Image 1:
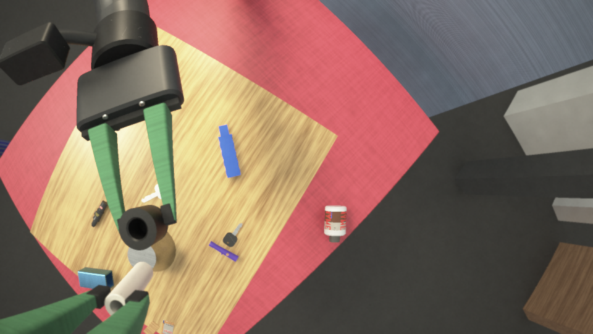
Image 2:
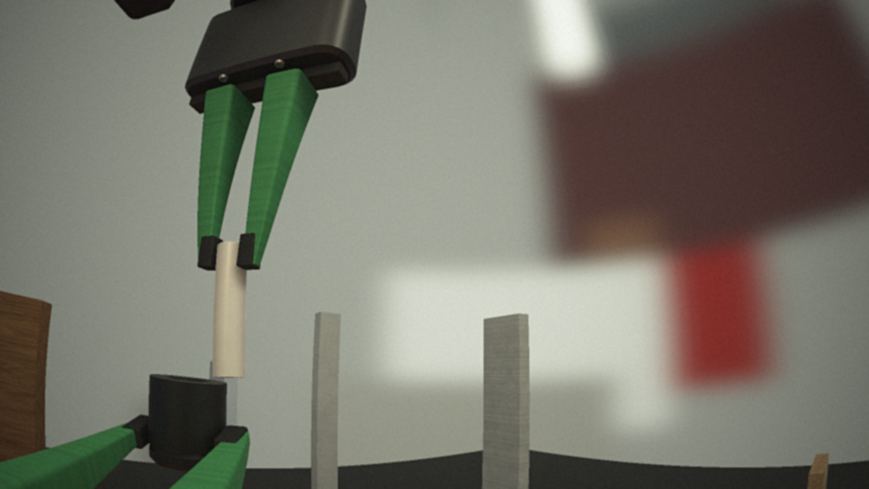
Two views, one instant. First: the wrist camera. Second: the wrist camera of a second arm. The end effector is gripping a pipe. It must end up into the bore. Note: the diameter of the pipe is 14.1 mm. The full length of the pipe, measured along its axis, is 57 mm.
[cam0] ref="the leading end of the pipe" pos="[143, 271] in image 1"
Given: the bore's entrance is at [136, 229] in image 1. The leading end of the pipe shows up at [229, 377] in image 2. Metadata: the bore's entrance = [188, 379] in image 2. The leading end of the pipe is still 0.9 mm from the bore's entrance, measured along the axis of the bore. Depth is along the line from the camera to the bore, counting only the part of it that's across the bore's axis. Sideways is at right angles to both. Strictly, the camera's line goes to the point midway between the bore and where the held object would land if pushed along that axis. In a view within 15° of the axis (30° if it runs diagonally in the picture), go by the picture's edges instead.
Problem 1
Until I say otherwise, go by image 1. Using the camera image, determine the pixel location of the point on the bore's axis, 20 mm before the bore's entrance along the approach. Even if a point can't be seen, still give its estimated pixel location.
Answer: [124, 234]

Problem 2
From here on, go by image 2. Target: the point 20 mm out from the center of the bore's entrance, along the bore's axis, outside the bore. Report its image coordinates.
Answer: [191, 323]

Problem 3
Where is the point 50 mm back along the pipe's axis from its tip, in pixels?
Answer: [231, 261]

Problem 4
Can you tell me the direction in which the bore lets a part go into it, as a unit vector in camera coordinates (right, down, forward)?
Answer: [-0.01, 0.96, -0.28]

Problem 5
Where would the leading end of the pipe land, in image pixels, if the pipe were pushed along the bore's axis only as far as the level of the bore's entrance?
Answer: [229, 379]

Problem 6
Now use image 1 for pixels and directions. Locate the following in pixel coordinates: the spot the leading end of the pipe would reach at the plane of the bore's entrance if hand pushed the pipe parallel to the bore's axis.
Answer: [144, 271]

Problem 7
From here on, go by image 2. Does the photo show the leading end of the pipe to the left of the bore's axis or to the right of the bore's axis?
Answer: Right

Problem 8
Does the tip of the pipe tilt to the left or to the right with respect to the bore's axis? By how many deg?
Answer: Right, 3 degrees

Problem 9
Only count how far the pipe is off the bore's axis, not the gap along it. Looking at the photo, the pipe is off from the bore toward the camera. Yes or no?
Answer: No

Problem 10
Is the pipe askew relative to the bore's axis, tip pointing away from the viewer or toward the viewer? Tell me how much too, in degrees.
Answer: Toward, 5 degrees
